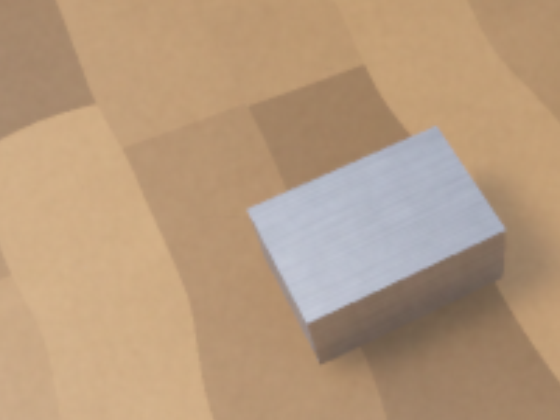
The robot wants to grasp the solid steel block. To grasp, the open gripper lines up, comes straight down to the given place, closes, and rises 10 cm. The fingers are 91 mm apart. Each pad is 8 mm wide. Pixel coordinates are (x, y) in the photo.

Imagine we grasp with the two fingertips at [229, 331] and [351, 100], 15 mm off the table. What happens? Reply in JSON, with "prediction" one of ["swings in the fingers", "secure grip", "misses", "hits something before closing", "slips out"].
{"prediction": "slips out"}
